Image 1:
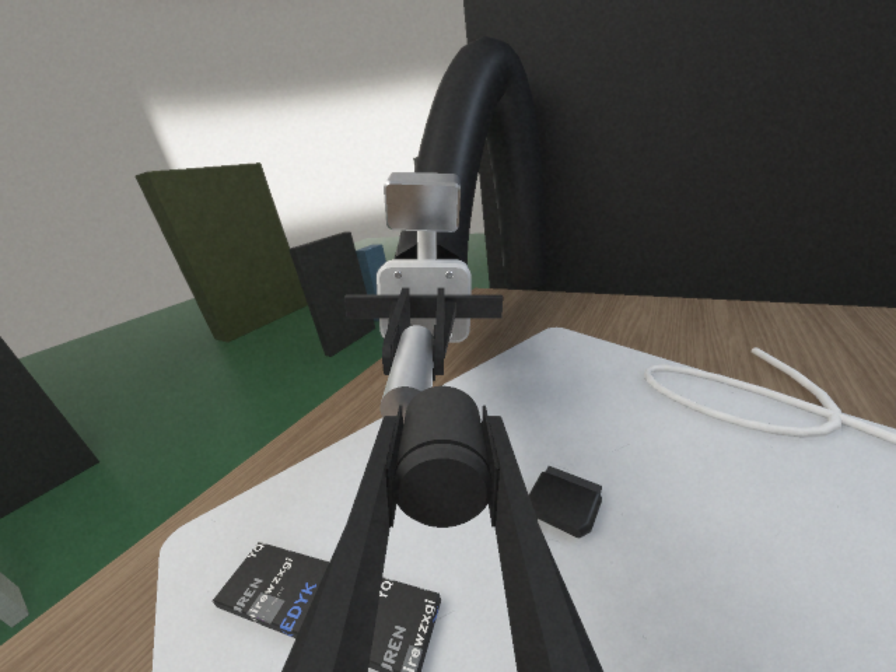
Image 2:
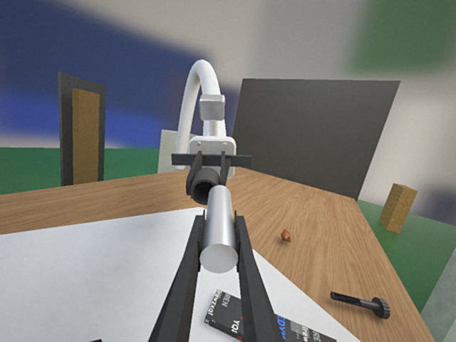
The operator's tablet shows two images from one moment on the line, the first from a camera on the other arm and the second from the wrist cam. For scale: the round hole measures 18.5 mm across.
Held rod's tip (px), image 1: (405, 409)
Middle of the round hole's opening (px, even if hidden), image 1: (442, 418)
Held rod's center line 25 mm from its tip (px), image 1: (411, 374)
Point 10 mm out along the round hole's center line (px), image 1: (442, 401)
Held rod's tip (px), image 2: (219, 195)
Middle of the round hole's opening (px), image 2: (204, 192)
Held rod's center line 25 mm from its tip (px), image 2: (219, 212)
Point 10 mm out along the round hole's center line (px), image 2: (203, 198)
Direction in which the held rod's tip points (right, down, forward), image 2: [-0.03, -0.32, 0.95]
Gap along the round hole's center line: 4.8 mm
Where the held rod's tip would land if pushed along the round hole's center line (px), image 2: (219, 192)
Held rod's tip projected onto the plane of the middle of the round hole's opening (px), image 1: (404, 417)

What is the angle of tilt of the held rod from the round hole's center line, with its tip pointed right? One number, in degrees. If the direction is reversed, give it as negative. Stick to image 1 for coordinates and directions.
0.6

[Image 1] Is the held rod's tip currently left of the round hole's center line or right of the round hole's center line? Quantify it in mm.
11.9 mm left

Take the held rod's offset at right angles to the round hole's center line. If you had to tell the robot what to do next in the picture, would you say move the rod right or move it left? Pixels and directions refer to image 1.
I'd say move it right.
